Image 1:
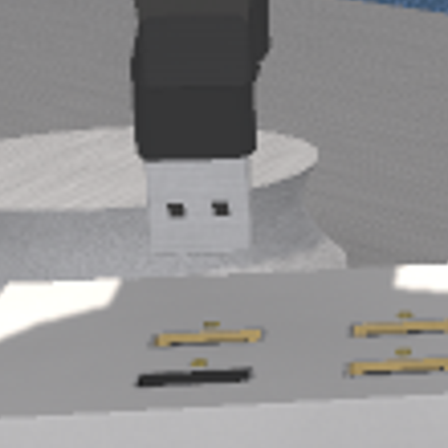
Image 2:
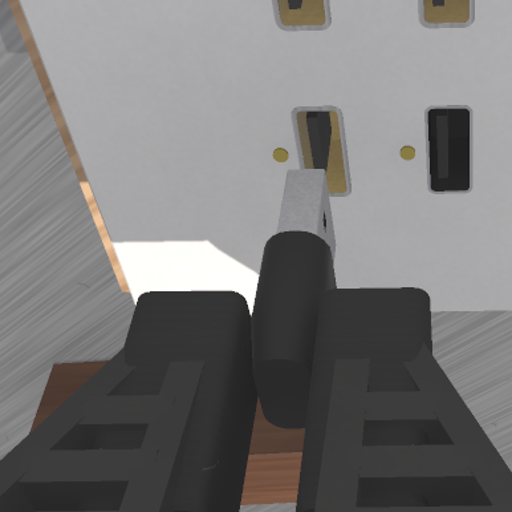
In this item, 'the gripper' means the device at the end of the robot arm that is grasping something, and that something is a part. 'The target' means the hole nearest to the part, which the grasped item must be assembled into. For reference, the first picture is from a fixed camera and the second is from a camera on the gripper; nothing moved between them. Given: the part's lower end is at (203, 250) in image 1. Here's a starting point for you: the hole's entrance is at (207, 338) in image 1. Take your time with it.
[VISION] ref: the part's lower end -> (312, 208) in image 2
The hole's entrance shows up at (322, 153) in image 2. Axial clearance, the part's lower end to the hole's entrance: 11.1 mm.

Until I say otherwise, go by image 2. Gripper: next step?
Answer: It's lined up and straight, so slide it straight in.
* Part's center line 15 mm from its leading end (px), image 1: (195, 130)
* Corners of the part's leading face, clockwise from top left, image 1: (154, 248), (254, 243), (251, 252), (150, 257)
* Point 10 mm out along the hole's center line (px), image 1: (203, 259)
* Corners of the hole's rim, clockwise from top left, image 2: (295, 111), (337, 110), (347, 192), (308, 193)
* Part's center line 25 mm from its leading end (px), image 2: (291, 360)
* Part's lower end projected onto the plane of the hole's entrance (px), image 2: (320, 153)
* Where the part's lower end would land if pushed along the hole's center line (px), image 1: (208, 337)
